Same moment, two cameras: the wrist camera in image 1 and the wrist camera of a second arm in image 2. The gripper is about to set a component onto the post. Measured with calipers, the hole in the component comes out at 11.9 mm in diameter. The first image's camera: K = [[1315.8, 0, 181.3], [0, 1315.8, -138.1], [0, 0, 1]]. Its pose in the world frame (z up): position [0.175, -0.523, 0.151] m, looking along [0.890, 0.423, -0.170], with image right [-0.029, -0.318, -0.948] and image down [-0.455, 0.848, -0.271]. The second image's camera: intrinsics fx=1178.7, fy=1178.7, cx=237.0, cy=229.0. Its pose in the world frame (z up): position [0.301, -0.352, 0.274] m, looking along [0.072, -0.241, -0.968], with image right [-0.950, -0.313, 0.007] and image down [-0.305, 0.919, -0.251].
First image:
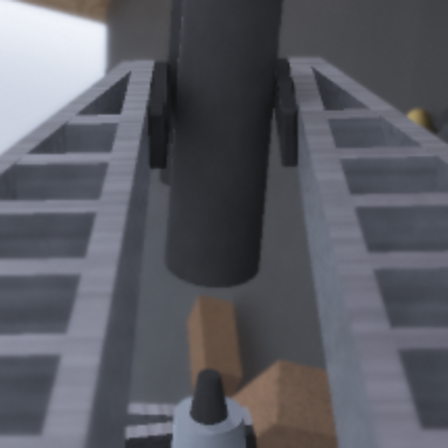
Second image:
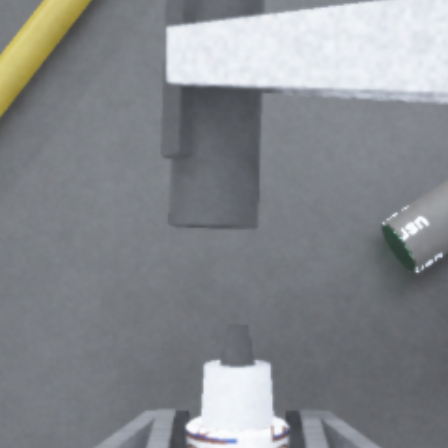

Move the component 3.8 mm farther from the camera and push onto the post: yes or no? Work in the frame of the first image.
No. That move goes the wrong way. Swing the component's back end 4 deg left, pivoting on its leading end. Shift the component 3.8 mm closer to the camera. Then slide it straight on.
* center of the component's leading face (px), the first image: (211,264)
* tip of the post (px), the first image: (209,375)
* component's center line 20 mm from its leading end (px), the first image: (222,134)
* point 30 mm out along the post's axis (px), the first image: (209,177)
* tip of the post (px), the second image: (237,325)
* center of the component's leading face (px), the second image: (213,227)
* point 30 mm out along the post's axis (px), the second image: (237,129)
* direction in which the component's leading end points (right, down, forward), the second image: [-0.03, 1.00, -0.02]
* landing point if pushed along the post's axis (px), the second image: (213,324)
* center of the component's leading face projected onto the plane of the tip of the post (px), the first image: (211,360)
